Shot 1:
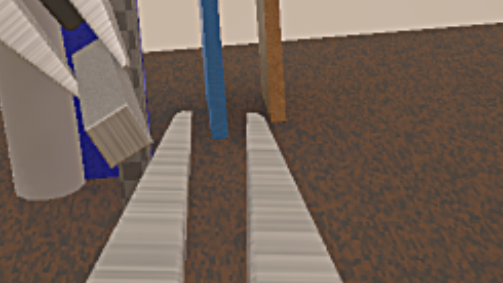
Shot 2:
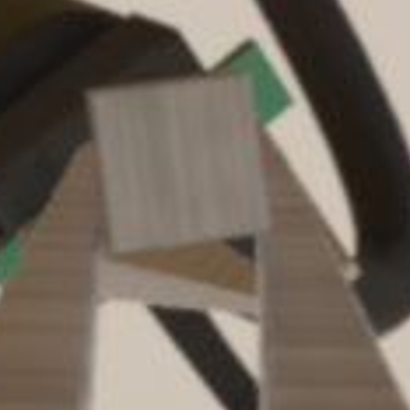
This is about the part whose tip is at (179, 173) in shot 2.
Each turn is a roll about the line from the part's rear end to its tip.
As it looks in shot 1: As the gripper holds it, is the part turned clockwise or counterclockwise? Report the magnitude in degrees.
clockwise, 9°
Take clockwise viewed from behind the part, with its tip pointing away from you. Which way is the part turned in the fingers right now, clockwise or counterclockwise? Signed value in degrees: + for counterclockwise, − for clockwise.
9
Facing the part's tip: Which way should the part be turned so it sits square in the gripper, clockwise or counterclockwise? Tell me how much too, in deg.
counterclockwise, 9°
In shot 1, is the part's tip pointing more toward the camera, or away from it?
toward
